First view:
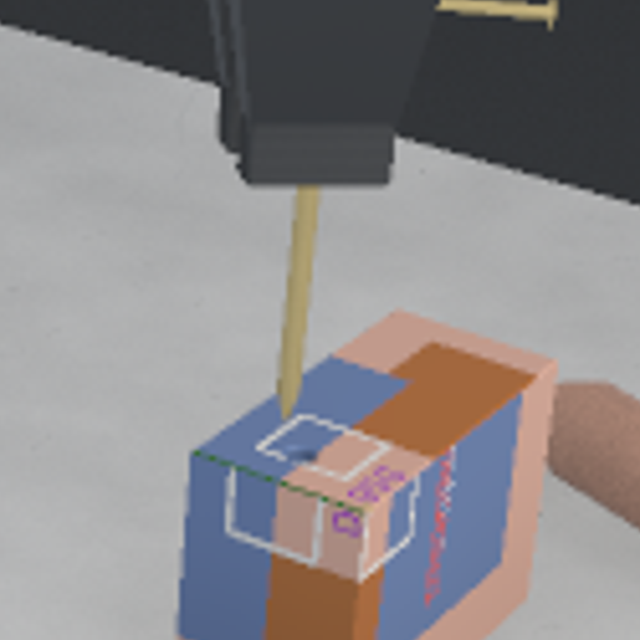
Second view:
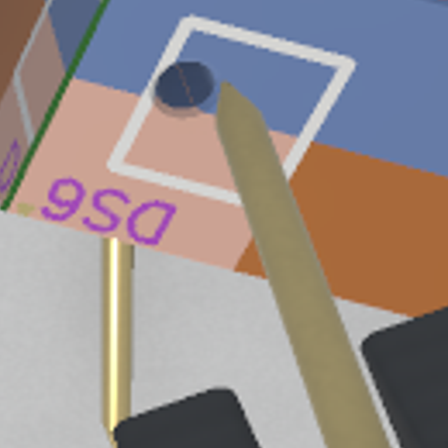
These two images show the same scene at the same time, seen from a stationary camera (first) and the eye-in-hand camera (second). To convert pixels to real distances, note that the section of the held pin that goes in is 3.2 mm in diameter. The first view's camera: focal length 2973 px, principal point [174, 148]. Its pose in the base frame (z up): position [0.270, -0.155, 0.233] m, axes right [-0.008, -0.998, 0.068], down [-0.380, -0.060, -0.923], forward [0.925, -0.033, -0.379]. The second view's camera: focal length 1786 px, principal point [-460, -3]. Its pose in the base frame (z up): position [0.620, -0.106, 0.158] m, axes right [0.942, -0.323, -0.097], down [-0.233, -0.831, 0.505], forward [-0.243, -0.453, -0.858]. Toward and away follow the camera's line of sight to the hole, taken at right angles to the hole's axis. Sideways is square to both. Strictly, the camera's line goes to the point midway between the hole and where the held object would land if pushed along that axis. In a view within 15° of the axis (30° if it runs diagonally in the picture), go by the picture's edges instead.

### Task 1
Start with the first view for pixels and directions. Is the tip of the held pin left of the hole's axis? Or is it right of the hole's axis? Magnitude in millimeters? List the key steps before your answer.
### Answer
Tip at [285, 421], hole at [301, 454]
Gap along the axis ≈ 3.7 mm
Pushed straight in, it lands at [283, 445]
Its miss has a component of 18.7 px left
Scale that way ≈ 7.27 px/mm
Offset = 18.7 / 7.27 = 2.6 mm
Answer: Left, 2.6 mm

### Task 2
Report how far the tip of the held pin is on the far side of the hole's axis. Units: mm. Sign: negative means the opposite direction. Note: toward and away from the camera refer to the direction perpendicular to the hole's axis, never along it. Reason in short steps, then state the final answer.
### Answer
The first view: tip at [285, 421], hole at [301, 454]
The second view: tip at [224, 83], hole at [186, 88]
Let g be the gap along the axis, d the offset away from the first view's camera, and s the offset to the right in the first view
s ≈ -2.6 mm
In the first view it looks 4.2 mm out along the axis: 0.88 g + 0.47 d = 4.2
In the second view it looks 2.6 mm across the axis (right is positive): 0.97 d - 0.23 s = 2.6
Solving: g = 3.7 mm, d = 2.1 mm
Answer: +2.1

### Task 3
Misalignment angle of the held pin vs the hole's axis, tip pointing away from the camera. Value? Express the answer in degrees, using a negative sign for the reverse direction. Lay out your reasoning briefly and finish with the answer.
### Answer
Tip at [285, 421]
30 mm back along its center line: [304, 225]
If it were straight, that would be at [303, 222]
The difference has a component of 2.4 px toward the camera
At about 2.98 px/mm, that's 2.4 / 2.98 = 0.8 mm
Its rear end leans asin(0.8 / 30) = 2° that way, so its tip points away from the camera
Answer: +2

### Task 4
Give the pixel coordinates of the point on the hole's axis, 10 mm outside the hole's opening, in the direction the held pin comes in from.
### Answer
[307, 389]

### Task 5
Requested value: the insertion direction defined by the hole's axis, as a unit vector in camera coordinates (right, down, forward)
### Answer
[-0.07, 0.92, 0.38]

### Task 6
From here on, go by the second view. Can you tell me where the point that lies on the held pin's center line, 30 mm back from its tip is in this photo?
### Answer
[329, 367]

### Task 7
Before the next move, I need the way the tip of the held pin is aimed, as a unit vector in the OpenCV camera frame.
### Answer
[0.12, -0.51, 0.85]

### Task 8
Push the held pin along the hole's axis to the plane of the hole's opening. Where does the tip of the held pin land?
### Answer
[213, 56]

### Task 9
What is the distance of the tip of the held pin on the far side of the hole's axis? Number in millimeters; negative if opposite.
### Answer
-2.0

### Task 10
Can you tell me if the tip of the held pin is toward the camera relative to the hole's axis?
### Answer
Yes
